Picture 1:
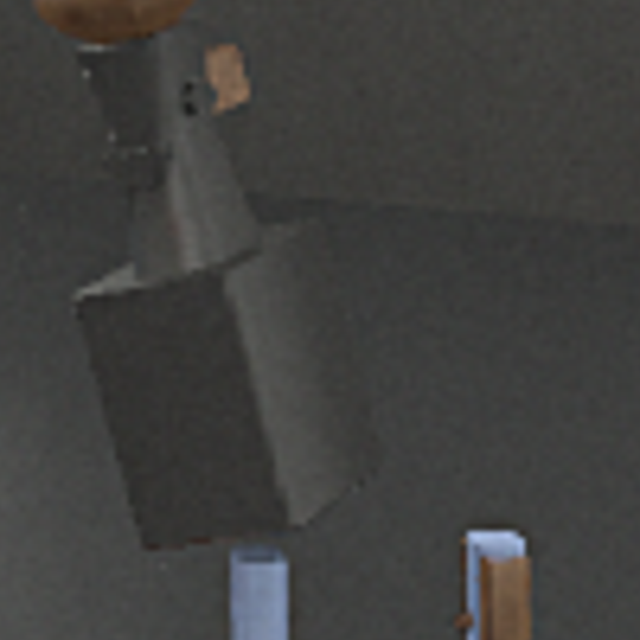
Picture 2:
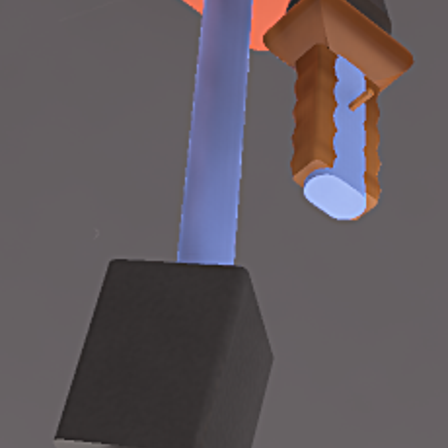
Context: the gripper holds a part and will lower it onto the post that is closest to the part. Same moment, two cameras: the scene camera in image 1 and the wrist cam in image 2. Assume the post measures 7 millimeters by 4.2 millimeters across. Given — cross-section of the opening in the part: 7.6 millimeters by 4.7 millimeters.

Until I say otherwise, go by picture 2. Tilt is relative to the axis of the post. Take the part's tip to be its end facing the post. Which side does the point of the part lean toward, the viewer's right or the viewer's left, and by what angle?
The viewer's right, 9°
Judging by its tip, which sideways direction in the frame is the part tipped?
Right
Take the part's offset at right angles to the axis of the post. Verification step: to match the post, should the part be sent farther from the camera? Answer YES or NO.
YES
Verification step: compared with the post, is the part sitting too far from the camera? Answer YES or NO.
NO
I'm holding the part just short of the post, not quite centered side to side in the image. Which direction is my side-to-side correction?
Rightward.
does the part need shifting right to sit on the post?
yes
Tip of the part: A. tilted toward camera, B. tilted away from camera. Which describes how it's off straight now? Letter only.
A
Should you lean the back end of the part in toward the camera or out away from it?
toward
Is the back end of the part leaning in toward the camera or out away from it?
away
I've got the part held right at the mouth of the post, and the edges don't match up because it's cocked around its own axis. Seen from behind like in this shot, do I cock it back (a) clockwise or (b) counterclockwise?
b
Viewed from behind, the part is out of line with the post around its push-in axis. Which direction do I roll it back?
Counterclockwise
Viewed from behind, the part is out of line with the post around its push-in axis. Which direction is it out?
Clockwise
